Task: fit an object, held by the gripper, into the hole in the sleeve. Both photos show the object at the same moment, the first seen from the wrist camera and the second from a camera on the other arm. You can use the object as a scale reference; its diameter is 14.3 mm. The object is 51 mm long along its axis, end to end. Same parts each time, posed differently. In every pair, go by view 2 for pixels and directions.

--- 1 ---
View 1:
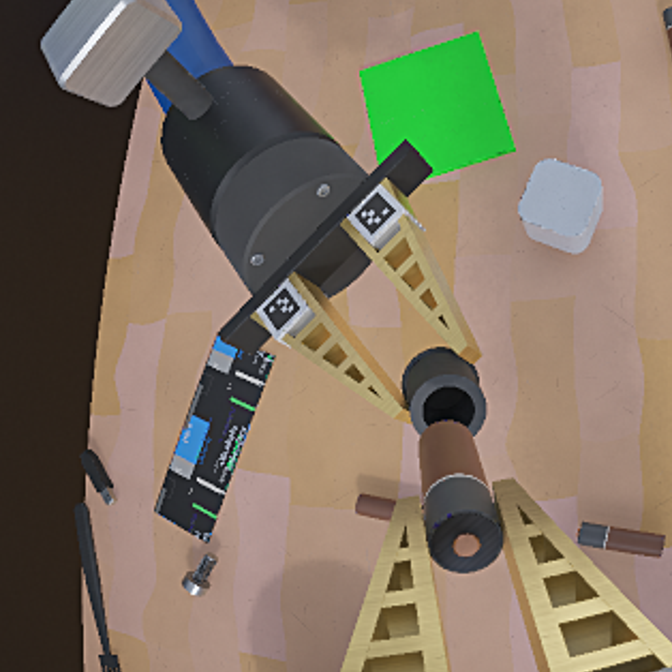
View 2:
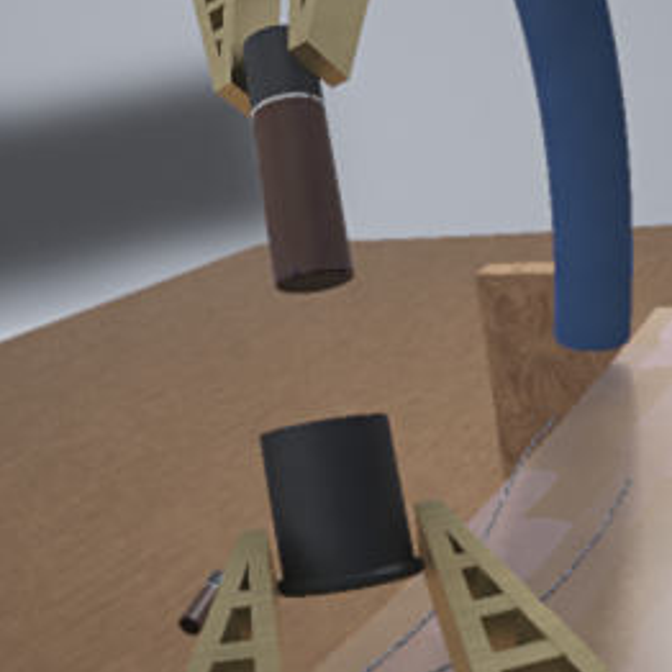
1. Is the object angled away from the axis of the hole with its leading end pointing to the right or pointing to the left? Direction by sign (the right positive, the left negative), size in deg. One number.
-1
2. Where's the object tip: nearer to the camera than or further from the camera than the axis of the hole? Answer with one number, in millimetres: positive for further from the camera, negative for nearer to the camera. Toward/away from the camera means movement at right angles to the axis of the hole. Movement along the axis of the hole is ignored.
-1.6

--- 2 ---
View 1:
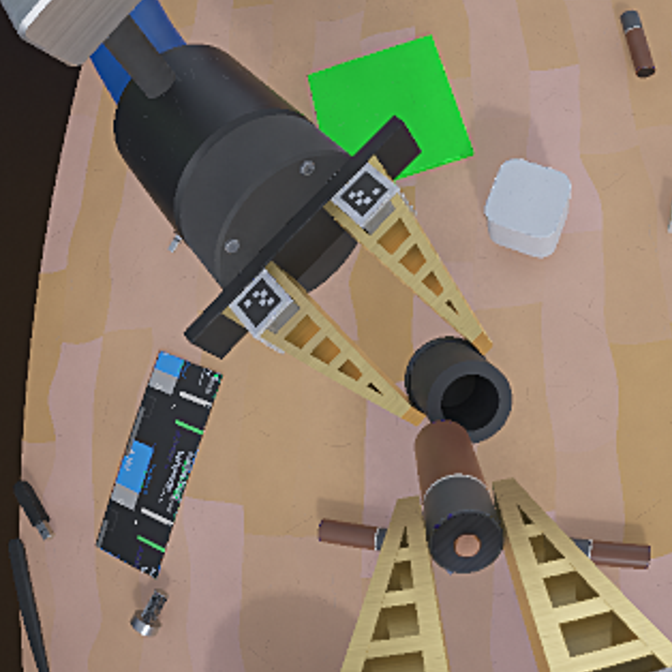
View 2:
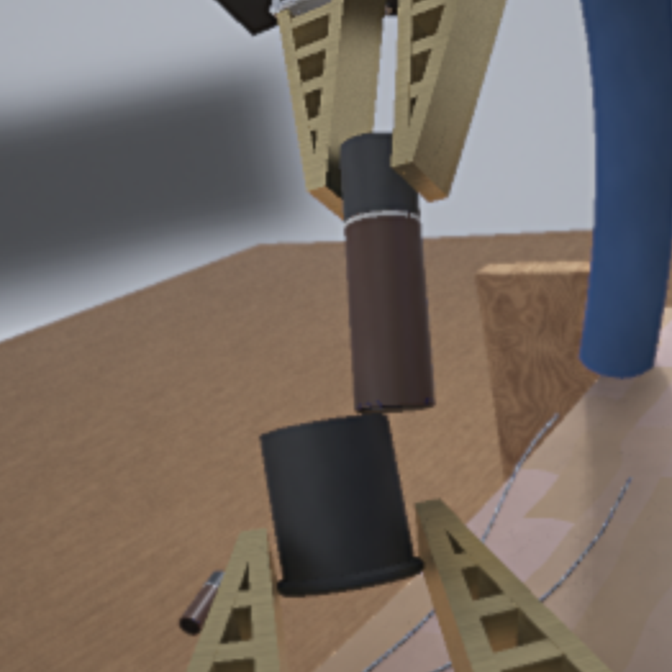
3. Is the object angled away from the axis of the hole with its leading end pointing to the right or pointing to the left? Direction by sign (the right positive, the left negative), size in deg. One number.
-7
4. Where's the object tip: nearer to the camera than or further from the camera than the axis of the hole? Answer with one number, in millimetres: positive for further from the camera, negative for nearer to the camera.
+3.0

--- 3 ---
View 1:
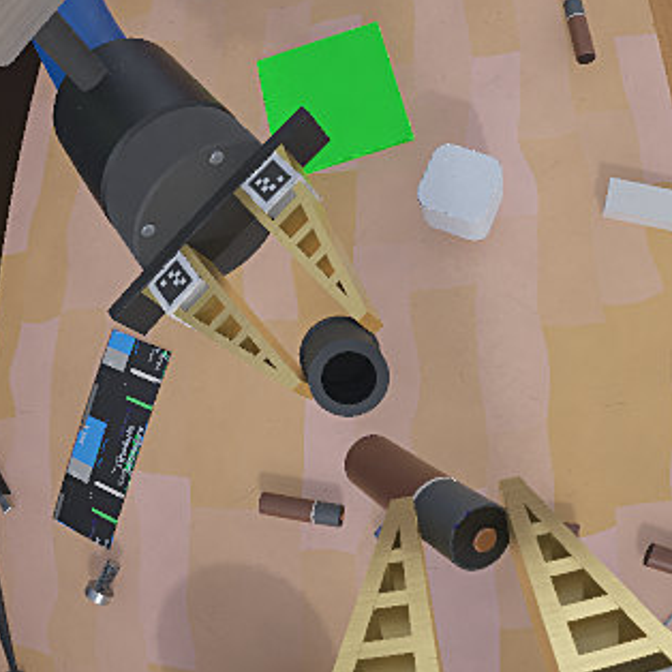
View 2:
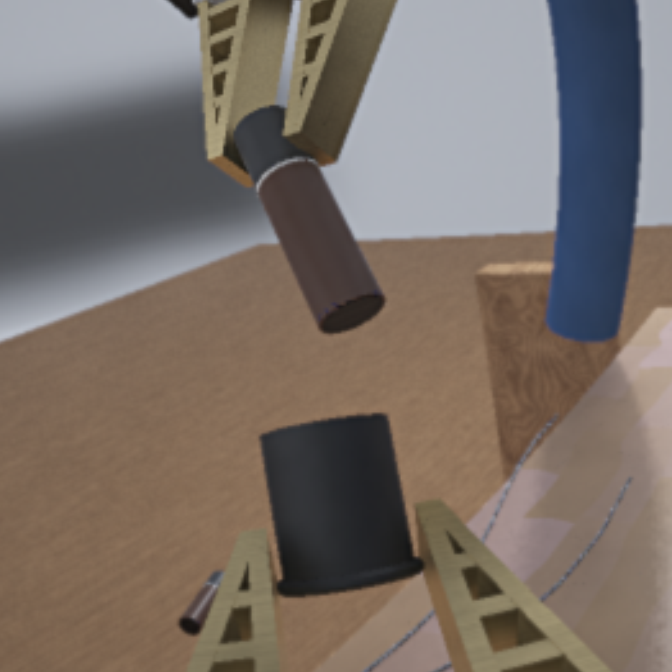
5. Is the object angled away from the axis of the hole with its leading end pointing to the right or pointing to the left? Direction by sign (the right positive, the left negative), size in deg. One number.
+14
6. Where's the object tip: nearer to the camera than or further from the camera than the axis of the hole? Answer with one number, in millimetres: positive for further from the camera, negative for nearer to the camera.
+13.5

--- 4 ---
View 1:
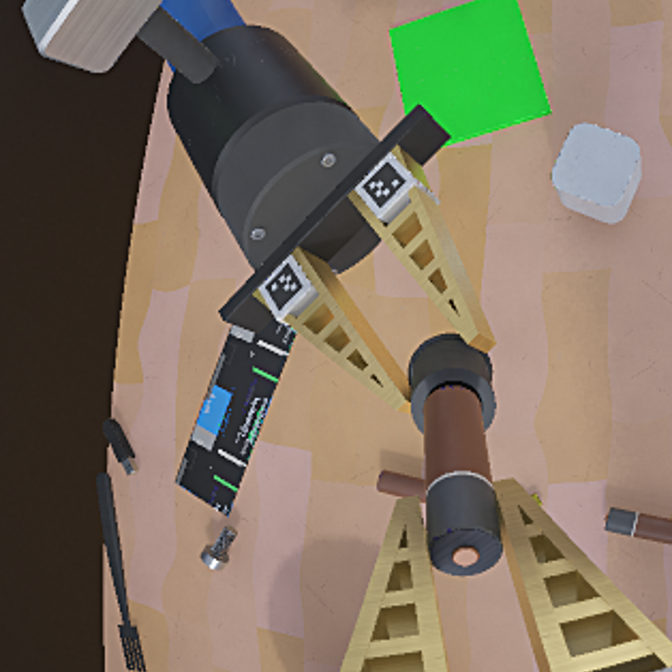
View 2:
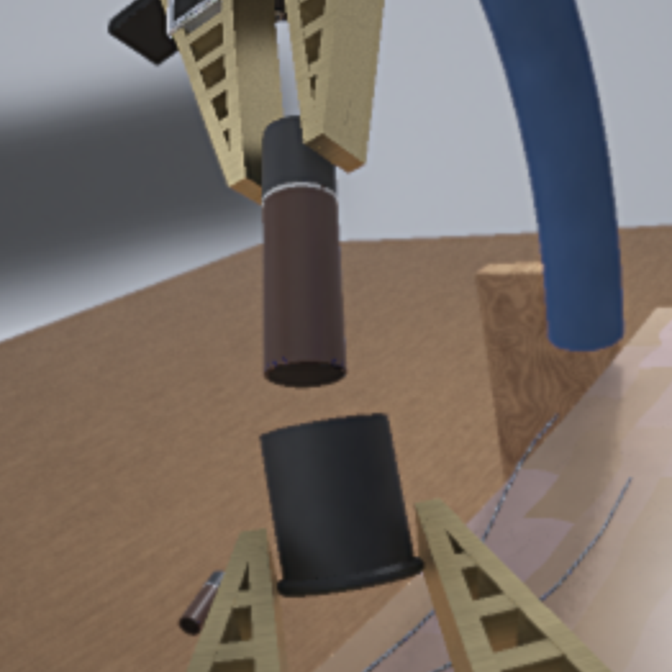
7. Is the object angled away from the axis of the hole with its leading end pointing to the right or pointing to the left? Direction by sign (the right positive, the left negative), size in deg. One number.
-7
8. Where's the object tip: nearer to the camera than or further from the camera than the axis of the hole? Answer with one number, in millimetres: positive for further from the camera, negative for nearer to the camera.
-2.8

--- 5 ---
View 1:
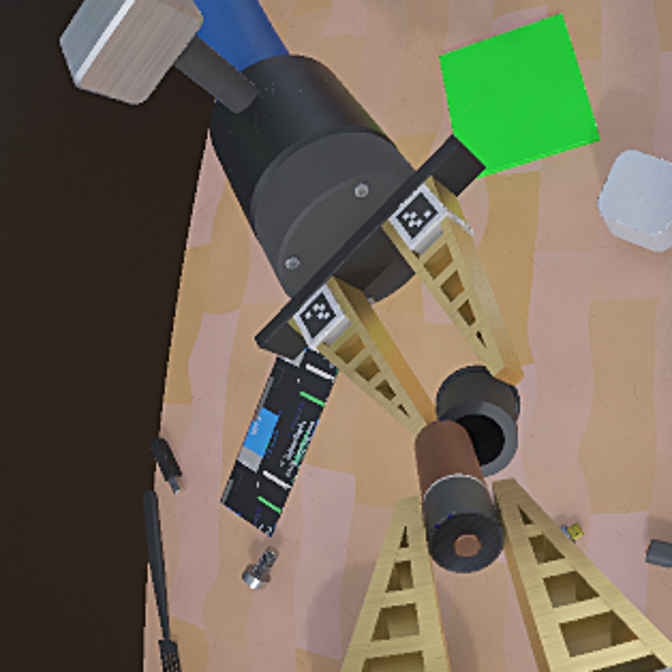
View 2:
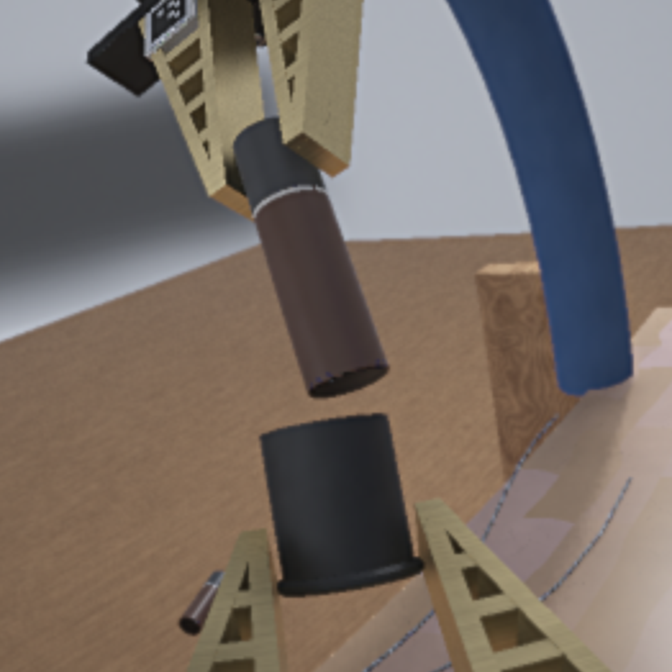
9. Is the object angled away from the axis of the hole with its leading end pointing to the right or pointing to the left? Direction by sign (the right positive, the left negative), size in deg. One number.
+8
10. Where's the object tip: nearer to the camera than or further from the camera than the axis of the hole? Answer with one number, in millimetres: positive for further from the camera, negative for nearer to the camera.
-6.1
